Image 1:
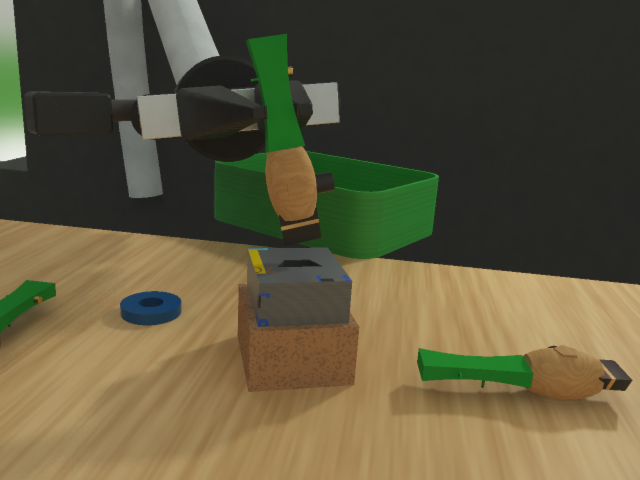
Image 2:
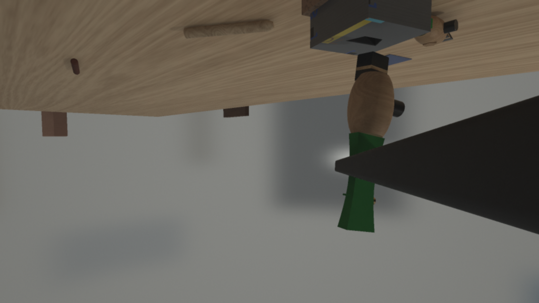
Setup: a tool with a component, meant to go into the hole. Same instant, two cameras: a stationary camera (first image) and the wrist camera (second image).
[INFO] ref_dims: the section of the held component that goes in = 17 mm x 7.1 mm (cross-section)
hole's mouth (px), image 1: (298, 263)
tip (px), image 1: (301, 240)
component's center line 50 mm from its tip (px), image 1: (281, 127)
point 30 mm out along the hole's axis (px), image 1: (301, 196)
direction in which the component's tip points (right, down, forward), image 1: [0.16, 0.95, 0.25]
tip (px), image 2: (376, 56)
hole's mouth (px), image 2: (367, 40)
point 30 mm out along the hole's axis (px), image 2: (366, 99)
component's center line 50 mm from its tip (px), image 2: (364, 154)
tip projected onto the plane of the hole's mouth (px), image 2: (376, 38)
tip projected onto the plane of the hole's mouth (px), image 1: (300, 259)

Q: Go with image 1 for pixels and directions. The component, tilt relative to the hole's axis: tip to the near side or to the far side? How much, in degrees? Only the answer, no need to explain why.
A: near side, 2.2°

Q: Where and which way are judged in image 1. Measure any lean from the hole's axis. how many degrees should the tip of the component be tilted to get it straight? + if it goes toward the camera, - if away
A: -2.2°

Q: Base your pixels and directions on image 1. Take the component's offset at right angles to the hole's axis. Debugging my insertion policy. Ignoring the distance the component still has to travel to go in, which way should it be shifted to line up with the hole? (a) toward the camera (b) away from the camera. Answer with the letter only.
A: a

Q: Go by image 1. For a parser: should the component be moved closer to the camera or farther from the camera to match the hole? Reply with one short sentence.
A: It should be moved closer to the camera.

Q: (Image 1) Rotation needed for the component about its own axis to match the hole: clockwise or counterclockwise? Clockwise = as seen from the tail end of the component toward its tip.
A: clockwise

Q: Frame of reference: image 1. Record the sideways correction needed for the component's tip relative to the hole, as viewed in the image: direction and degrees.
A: Left, 12.4°

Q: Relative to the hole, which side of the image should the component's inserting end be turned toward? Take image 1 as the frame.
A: Left
